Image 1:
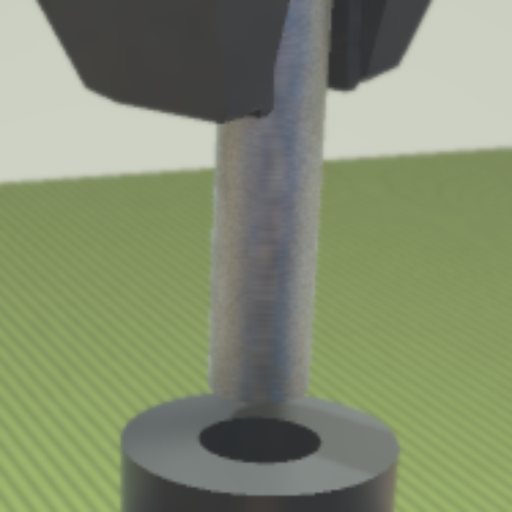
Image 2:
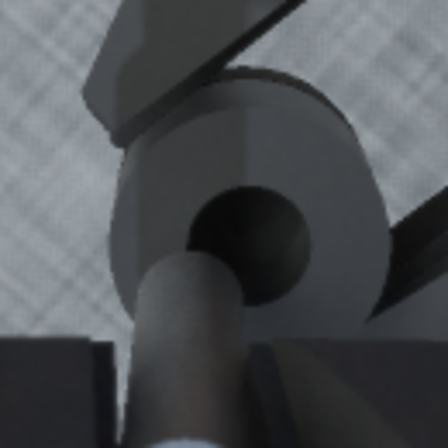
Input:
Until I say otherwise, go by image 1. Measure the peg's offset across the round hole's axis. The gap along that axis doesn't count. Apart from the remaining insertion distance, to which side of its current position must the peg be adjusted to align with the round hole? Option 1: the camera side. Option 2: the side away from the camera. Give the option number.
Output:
1
